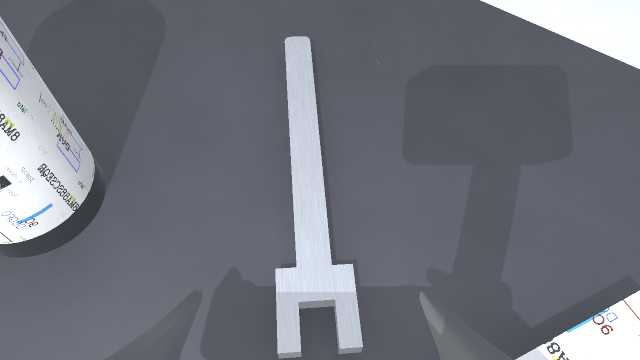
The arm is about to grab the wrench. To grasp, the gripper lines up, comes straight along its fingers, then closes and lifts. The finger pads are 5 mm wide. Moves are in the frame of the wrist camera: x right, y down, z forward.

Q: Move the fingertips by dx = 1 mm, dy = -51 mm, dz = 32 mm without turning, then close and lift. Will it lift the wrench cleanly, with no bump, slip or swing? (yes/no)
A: no

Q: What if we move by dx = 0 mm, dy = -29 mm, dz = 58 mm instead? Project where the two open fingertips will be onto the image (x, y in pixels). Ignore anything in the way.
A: [231, 208] and [395, 210]

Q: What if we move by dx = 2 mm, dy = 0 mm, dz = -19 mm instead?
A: [195, 308] and [438, 309]

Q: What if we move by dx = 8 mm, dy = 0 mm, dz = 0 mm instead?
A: [222, 294] and [439, 296]

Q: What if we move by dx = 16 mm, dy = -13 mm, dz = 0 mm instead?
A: [244, 261] and [461, 262]
